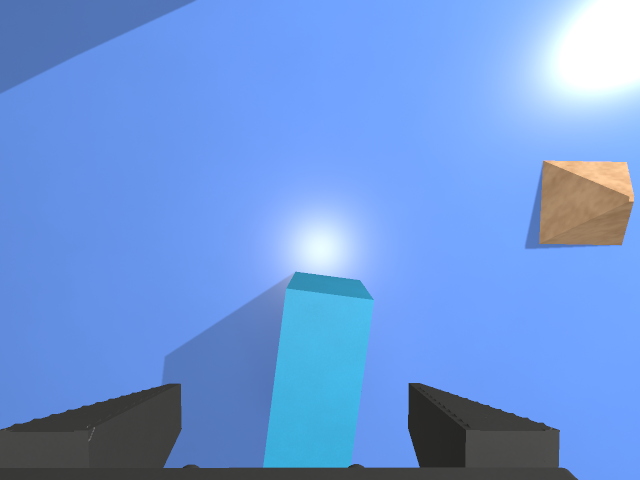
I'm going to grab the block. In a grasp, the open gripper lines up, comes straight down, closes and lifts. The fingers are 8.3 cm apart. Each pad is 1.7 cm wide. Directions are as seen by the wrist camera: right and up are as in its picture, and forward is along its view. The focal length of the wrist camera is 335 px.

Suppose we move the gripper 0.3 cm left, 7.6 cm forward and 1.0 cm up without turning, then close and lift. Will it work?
Yes.

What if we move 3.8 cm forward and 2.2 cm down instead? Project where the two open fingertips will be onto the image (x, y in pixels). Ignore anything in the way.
(214, 412) and (387, 411)

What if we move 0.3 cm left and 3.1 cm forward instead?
(201, 372) and (382, 372)

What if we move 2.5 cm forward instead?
(204, 378) and (393, 377)

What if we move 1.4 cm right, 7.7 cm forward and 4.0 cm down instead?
(258, 408) and (397, 408)
